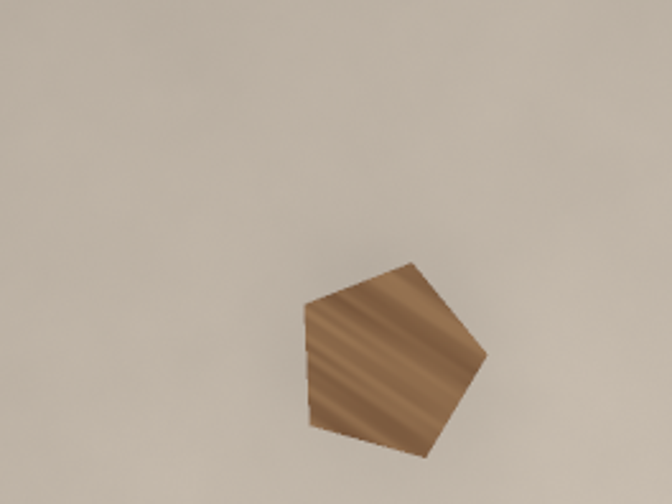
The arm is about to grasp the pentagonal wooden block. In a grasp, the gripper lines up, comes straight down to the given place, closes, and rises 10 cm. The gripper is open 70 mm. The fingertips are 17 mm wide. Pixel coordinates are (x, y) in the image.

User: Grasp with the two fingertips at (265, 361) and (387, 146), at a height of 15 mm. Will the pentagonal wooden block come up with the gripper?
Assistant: No.
